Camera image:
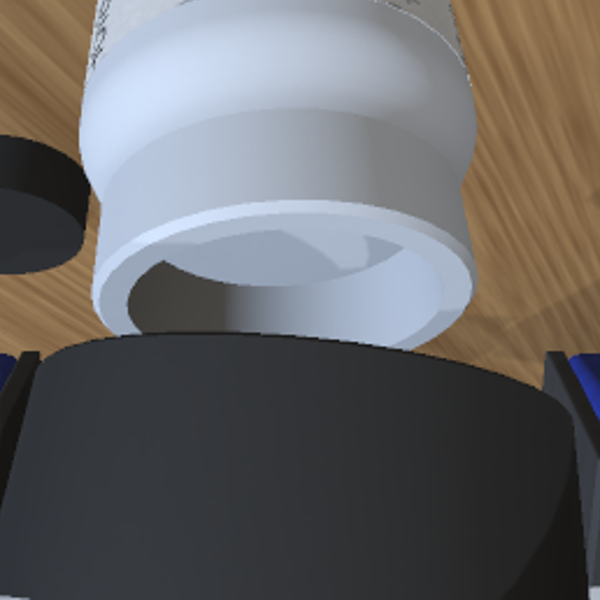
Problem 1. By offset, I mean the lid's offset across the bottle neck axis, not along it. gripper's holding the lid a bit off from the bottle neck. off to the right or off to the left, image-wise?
to the right
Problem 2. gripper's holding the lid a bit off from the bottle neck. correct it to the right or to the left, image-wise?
to the left
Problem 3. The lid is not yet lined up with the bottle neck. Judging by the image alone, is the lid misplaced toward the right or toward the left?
Toward the right
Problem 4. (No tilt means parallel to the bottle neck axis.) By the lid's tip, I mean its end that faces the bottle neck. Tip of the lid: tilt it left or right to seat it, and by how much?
Left by 8°
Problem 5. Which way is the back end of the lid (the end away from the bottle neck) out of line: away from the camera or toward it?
Away from the camera
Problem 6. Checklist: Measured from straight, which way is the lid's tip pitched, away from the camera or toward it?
The tip is pitched 7° toward the camera.
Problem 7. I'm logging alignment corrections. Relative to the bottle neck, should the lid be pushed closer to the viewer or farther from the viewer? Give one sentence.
It should be pushed farther from the viewer.
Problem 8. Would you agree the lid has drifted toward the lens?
Yes
